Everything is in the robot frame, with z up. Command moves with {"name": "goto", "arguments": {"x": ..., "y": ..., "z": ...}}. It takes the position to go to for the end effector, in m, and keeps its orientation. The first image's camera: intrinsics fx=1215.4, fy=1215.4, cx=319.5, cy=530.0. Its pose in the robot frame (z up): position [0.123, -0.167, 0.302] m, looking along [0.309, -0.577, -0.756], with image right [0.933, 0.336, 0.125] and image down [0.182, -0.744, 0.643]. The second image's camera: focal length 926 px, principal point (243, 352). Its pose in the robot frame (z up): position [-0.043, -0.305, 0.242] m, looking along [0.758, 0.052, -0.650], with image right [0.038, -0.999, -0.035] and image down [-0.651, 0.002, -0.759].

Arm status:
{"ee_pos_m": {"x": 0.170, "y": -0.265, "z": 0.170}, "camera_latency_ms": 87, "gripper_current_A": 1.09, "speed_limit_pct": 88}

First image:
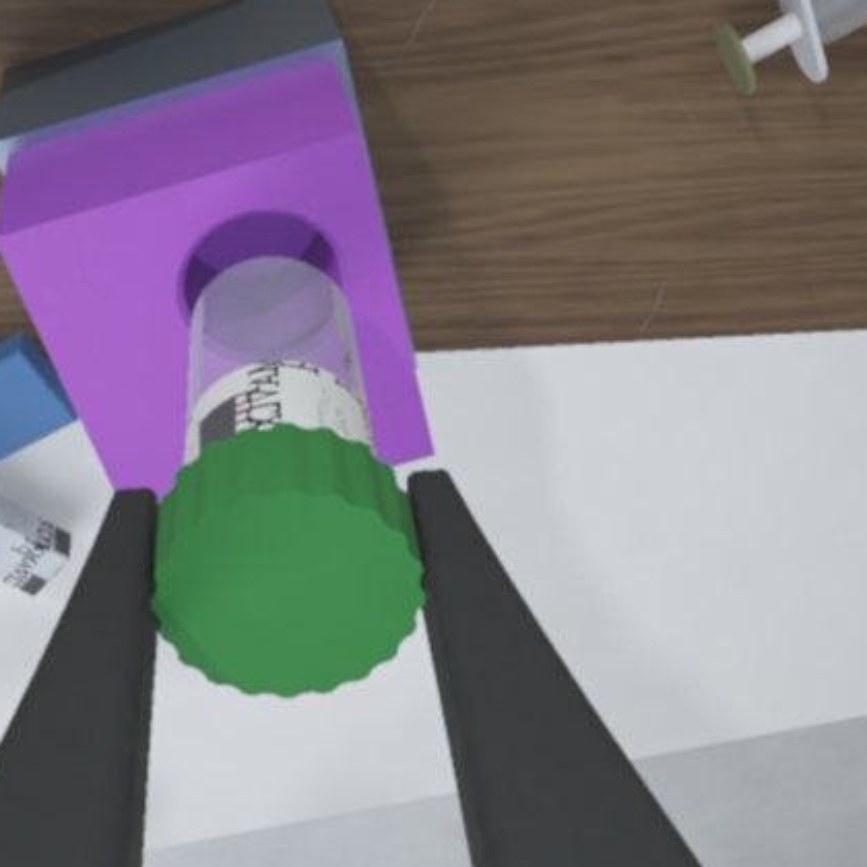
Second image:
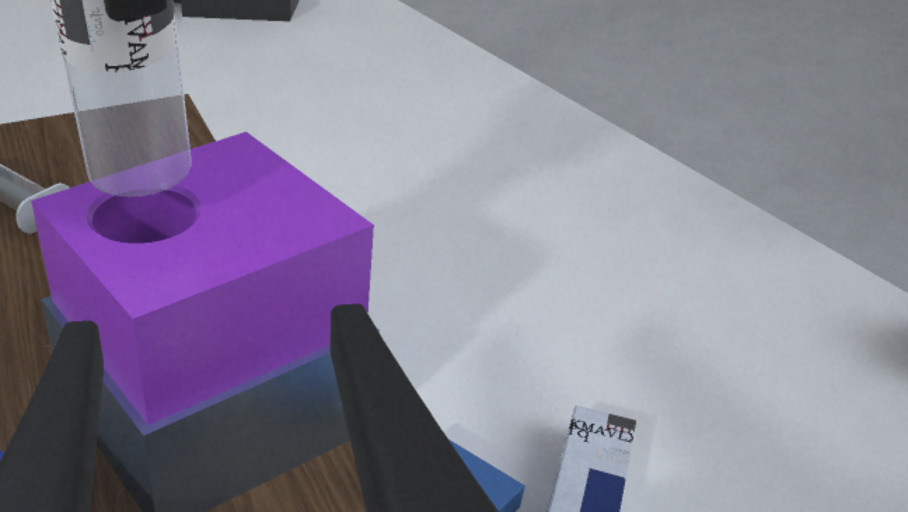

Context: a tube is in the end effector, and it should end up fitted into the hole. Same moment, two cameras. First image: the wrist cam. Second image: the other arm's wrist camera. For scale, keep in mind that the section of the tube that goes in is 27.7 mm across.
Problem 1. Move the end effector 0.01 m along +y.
{"name": "goto", "arguments": {"x": 0.170, "y": -0.255, "z": 0.170}}
